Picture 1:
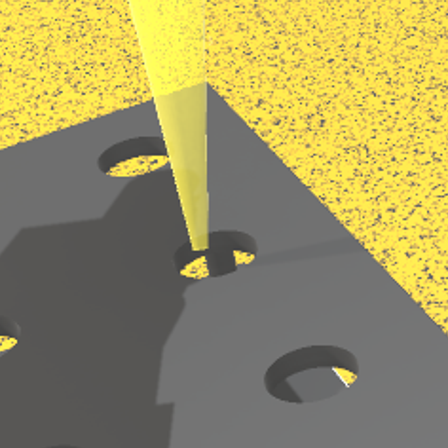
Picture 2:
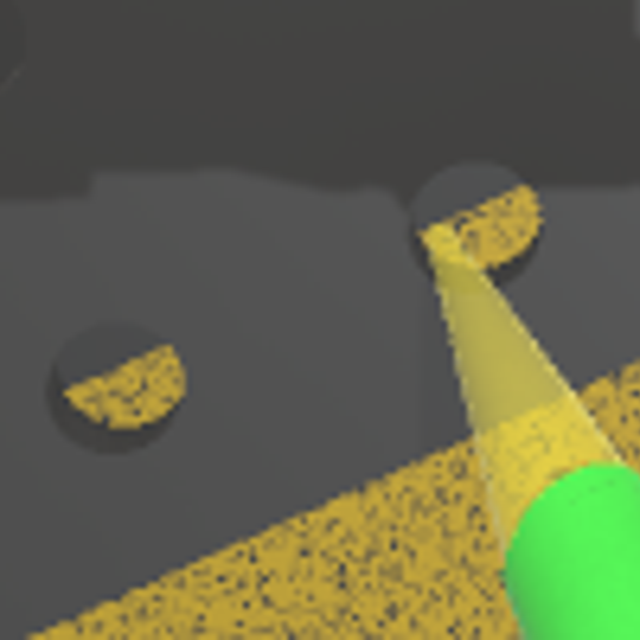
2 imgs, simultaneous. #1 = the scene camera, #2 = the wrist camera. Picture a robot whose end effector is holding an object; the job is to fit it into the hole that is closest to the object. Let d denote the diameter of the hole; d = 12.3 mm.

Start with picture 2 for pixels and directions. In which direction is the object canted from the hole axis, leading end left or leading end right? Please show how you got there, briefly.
Leading end at (438, 234)
30 mm back along its center line: (548, 474)
If it were straight, that would be at (389, 498)
The difference has a component of 153.9 px right
At about 13.49 px/mm, that's 153.9 / 13.49 = 11.4 mm
Its back end leans asin(11.4 / 30) = 22° that way, so its leading end points left
=> Left
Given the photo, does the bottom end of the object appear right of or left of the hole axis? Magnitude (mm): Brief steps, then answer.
Leading end at (438, 234), hole at (474, 227)
Gap along the axis ≈ 2.9 mm
Pushed straight in, it lands at (442, 213)
Its miss has a component of 33.7 px left
Scale that way ≈ 10.97 px/mm
Offset = 33.7 / 10.97 = 3.1 mm
=> Left, 3.1 mm
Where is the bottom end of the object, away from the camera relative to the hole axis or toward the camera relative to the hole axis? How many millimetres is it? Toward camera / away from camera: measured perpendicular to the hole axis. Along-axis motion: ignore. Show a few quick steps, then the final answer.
Picture 2: leading end at (438, 234), hole at (474, 227)
Picture 1: leading end at (200, 248), hole at (215, 253)
Let g be the gap along the axis, d the offset away from picture 2's camera, and s the offset to the right in picture 2
s ≈ -3.1 mm
In picture 2 it looks 0.8 mm out along the axis: 0.55 g + 0.84 d + 0.01 s = 0.8
In picture 1 it looks 1.1 mm out along the axis: 0.86 g - 0.16 d + 0.49 s = 1.1
Solving: g = 2.9 mm, d = -0.9 mm
=> Toward, 0.9 mm
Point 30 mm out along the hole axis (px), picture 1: (175, 67)
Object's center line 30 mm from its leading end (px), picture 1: (171, 36)
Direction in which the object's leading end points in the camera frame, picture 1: [0.12, 0.99, 0.08]
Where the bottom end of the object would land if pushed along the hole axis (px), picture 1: (204, 266)
